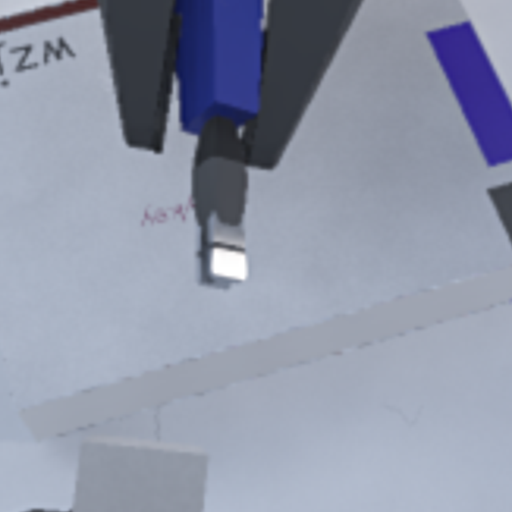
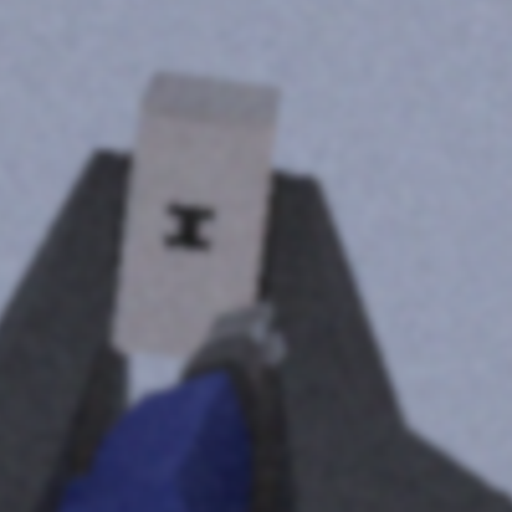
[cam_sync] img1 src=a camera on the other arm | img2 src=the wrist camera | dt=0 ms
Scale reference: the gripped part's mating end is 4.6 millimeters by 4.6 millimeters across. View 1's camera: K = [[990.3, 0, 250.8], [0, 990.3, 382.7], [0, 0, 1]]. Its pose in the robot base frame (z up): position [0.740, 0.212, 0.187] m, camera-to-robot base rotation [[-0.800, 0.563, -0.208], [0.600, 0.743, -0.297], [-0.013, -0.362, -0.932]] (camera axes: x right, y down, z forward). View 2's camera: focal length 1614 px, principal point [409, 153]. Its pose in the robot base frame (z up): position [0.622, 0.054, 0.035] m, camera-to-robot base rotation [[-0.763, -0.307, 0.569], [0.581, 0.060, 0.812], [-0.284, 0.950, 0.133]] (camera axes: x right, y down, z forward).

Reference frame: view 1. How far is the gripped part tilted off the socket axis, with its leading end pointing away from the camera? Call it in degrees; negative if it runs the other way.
0
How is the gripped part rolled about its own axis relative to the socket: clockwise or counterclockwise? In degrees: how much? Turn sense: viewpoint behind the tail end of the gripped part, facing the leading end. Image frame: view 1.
Can't tell exactly from this view: probably between 13° counterclockwise and 41° counterclockwise. A closer look or another angle would help.
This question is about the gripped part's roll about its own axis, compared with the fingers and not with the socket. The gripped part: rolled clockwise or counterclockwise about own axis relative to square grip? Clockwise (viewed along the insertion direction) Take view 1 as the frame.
counterclockwise
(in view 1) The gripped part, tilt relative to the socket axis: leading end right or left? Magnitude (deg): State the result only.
6° right
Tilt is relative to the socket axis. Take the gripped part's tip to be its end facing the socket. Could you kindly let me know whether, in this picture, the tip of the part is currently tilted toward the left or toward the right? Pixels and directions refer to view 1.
The tip is tilted toward the right.
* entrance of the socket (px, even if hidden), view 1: [140, 460]
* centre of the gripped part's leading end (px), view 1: [220, 283]
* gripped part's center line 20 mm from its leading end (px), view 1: [218, 142]
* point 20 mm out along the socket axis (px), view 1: [158, 307]
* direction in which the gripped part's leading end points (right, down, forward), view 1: [0.02, 0.97, -0.24]
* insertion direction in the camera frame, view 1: [-0.09, 0.96, -0.26]
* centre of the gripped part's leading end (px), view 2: [252, 329]
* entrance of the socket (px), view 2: [189, 227]
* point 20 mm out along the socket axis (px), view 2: [170, 296]
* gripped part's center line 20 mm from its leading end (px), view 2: [211, 423]
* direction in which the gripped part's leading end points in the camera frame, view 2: [0.06, -0.25, 0.97]
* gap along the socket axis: 24.2 mm
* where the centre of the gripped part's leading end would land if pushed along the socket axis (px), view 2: [263, 241]
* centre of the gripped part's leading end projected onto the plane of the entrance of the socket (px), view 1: [201, 466]
